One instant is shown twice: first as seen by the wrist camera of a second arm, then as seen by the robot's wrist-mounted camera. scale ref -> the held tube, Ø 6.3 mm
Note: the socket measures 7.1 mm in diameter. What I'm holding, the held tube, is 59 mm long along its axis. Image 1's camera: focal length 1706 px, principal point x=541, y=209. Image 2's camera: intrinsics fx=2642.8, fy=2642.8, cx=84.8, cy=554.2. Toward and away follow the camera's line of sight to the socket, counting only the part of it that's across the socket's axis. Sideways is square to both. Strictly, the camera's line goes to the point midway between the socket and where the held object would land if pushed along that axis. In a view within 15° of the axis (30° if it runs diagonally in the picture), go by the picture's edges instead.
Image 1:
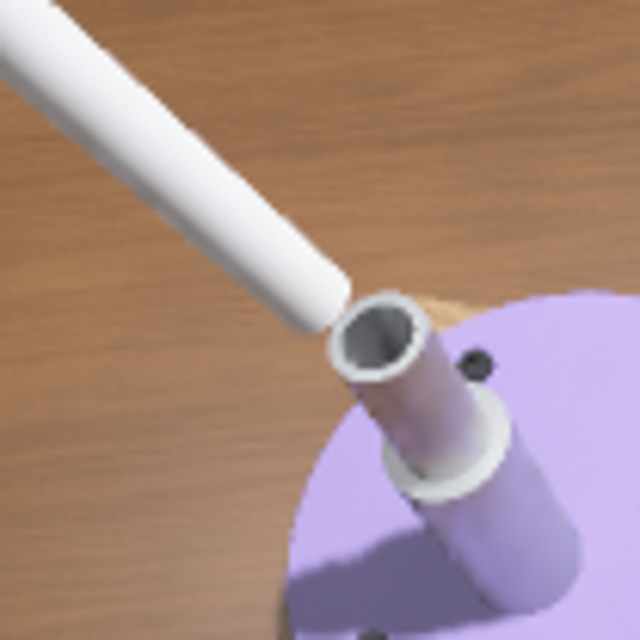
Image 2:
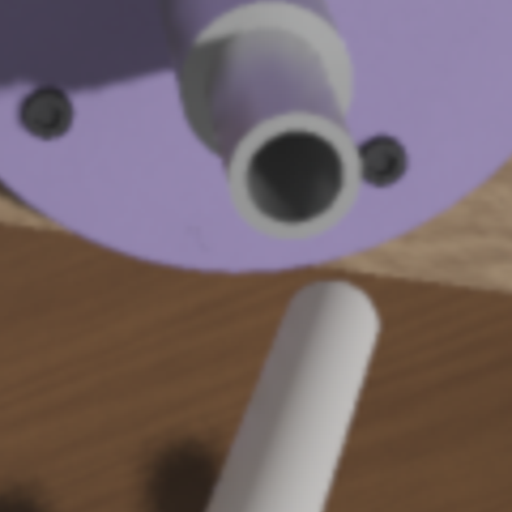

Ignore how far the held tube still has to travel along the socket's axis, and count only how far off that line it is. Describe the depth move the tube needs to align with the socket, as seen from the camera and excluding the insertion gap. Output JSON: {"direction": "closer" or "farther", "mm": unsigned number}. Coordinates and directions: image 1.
{"direction": "farther", "mm": 4.7}
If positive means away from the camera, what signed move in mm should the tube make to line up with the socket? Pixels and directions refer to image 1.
+4.7 mm
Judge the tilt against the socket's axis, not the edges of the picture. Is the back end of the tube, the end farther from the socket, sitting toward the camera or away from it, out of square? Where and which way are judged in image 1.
Away from it
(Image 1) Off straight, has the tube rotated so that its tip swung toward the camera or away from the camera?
Toward the camera
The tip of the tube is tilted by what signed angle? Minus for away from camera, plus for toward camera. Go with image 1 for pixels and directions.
+10.6°
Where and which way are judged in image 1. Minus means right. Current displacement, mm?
2.6 mm
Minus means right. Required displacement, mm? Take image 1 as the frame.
-2.6 mm
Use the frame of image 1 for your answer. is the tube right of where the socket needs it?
no
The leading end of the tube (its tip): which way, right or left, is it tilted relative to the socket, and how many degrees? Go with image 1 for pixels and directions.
Right, 10.5°
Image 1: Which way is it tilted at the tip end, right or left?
right
